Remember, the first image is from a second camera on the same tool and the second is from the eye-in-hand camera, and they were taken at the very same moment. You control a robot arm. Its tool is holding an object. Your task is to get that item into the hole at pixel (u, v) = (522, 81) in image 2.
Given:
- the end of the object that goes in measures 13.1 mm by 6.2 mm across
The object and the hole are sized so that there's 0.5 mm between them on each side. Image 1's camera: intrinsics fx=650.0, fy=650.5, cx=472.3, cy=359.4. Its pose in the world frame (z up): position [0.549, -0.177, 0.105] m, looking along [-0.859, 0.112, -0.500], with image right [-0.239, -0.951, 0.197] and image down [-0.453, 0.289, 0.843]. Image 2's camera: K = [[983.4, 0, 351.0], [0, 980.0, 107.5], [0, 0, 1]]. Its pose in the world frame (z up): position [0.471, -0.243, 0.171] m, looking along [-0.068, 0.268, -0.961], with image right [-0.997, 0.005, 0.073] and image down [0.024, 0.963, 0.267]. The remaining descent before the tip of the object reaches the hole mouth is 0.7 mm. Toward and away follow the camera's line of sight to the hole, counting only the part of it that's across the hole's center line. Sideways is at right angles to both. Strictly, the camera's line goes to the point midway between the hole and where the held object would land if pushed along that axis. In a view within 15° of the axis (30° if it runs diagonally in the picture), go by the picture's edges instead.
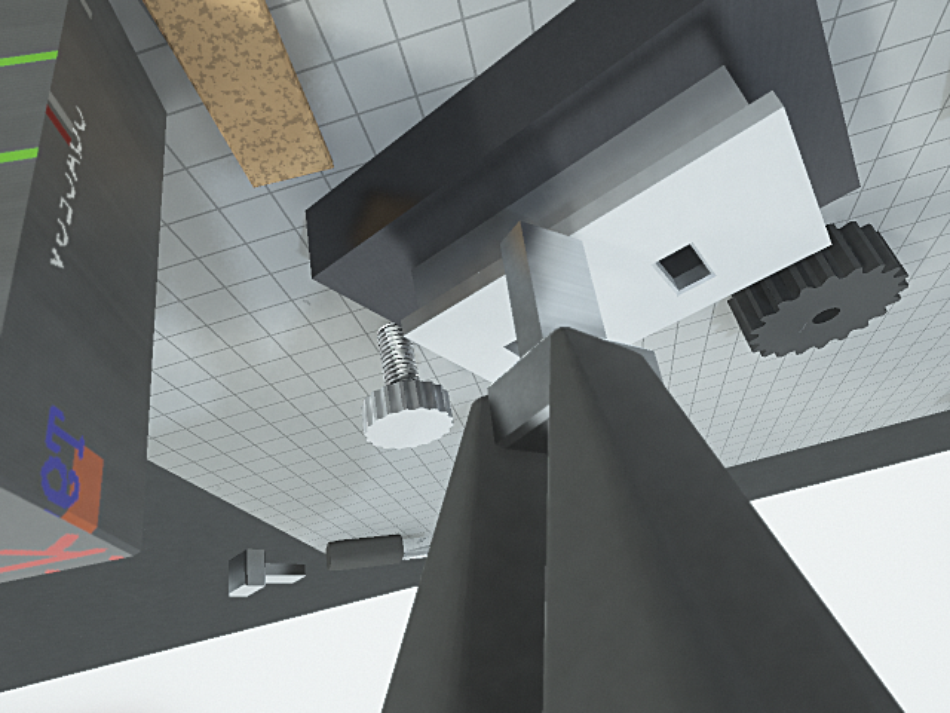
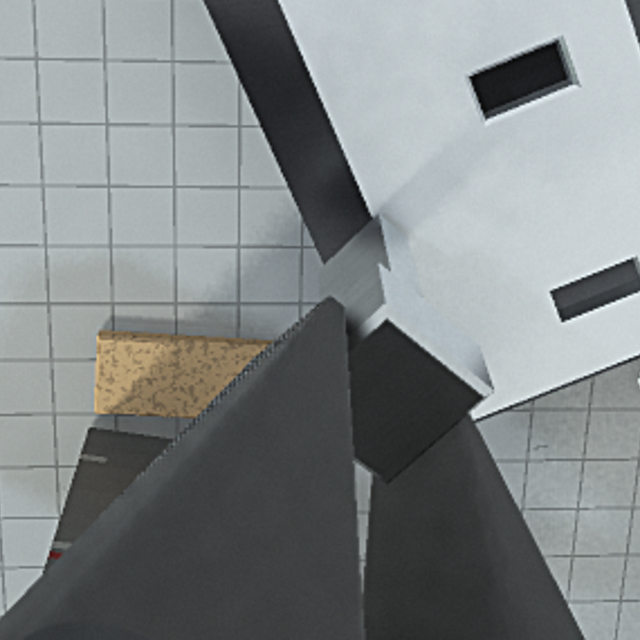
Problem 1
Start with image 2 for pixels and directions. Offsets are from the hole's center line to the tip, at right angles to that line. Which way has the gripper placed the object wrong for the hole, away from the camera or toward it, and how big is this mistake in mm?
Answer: Away from the camera, 13.4 mm.
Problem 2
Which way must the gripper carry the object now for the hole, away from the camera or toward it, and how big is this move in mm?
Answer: Toward the camera, 13.4 mm.
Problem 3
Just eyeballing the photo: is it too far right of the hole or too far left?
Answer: It's too far left.
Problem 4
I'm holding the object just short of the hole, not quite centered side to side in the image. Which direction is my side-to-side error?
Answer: Leftward.
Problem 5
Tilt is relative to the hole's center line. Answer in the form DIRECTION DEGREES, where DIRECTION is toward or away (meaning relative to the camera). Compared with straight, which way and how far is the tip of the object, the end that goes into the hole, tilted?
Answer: toward 4
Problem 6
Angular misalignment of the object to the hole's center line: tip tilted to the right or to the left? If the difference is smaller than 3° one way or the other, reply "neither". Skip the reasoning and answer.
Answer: neither
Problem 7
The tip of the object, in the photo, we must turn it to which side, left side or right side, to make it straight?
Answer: left
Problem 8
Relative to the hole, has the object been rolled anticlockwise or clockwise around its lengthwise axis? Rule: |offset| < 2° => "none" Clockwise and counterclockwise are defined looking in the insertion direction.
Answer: Anticlockwise
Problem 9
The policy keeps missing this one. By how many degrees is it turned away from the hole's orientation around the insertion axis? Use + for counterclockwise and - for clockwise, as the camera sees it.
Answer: 24°
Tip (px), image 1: (541, 242)
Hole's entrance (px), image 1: (684, 270)
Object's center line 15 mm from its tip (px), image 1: (556, 314)
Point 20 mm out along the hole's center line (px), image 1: (724, 355)
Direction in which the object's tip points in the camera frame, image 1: [-0.11, -0.86, 0.49]
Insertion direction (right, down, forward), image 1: [-0.20, -0.84, 0.50]
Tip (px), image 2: (363, 254)
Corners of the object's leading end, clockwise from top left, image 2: (318, 270), (378, 213), (407, 237), (347, 294)
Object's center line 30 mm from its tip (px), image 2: (382, 373)
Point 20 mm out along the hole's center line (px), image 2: (560, 119)
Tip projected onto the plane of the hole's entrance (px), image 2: (362, 252)
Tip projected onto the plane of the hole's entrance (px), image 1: (540, 238)
